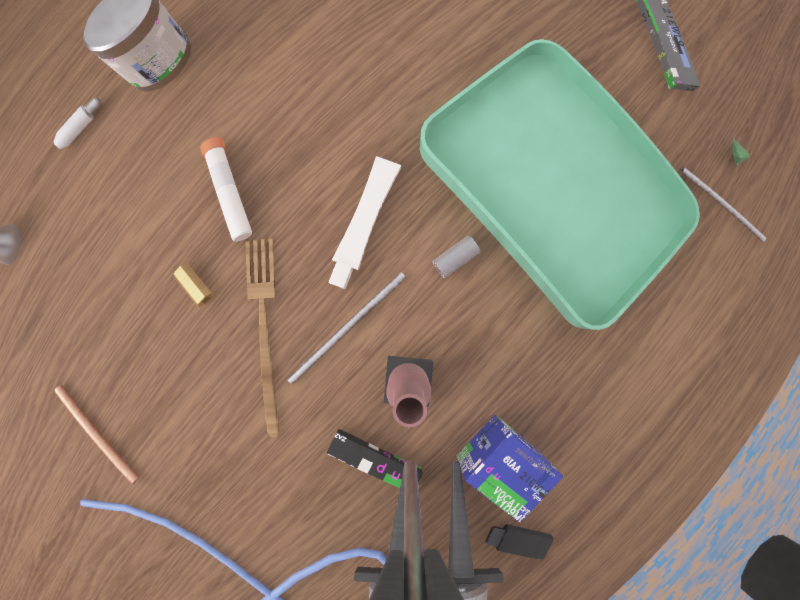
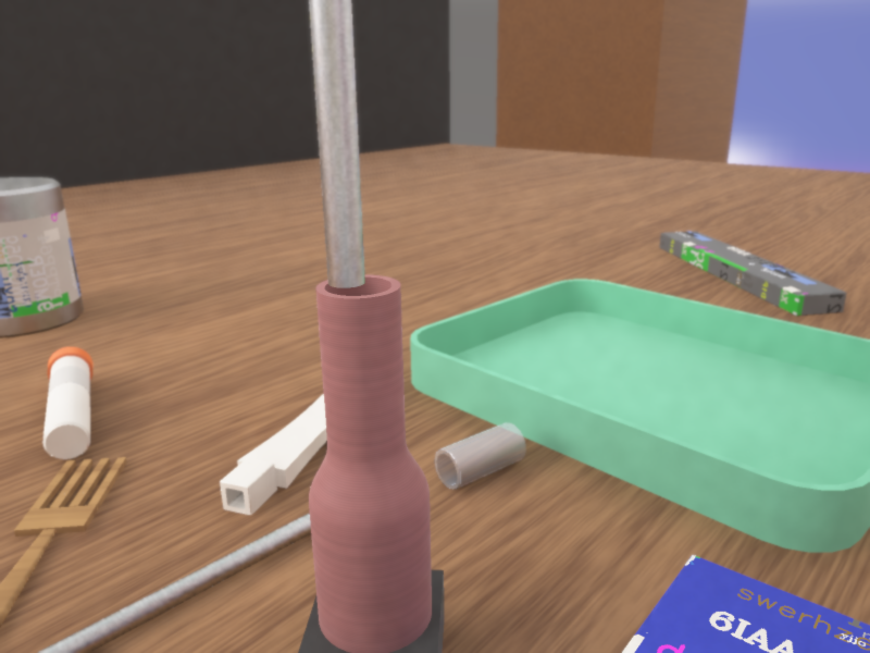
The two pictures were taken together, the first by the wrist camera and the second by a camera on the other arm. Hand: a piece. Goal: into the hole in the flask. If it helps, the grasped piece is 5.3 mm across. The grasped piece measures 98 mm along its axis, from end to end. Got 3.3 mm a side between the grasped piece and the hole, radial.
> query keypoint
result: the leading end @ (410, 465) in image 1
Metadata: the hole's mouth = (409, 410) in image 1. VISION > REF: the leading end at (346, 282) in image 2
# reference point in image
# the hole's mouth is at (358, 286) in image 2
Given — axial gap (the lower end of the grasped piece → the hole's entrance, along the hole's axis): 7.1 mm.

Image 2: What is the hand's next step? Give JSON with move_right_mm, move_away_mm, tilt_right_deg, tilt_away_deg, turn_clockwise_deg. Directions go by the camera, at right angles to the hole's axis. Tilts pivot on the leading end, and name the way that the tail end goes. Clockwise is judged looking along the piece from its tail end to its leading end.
{"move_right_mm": 1.8, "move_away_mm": 22.6, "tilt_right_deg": 0, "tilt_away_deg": 0, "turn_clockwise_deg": 0}
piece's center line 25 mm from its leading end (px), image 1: (411, 488)
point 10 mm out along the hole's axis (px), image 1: (410, 416)
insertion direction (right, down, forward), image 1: [-0.01, 0.01, 1.00]
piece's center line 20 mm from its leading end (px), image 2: (338, 137)
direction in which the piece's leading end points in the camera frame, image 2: [0.01, 0.94, 0.34]
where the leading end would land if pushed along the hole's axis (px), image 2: (349, 329)
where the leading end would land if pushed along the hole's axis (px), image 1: (410, 460)
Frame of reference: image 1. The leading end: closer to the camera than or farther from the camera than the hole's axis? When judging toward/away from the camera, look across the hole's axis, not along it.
farther
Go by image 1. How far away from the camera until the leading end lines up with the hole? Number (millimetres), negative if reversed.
-22.6
